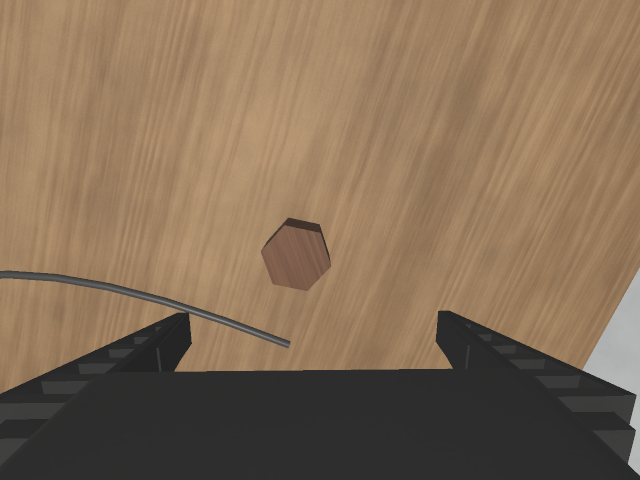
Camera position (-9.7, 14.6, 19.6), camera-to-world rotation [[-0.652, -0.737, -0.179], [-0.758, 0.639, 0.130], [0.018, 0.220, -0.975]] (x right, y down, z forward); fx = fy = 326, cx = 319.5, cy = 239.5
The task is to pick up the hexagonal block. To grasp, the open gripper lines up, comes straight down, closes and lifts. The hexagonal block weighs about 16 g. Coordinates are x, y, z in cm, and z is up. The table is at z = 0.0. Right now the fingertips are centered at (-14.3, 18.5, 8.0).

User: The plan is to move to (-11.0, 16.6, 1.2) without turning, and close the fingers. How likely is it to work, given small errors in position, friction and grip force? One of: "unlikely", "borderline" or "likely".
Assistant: unlikely
